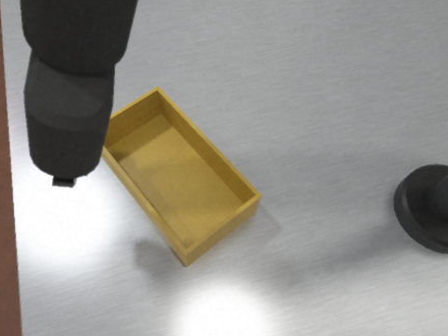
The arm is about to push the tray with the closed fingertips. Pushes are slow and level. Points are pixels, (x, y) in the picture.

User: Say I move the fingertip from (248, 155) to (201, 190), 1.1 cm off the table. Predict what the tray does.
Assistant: It slides, and turns clockwise by about 20° (seen from above).
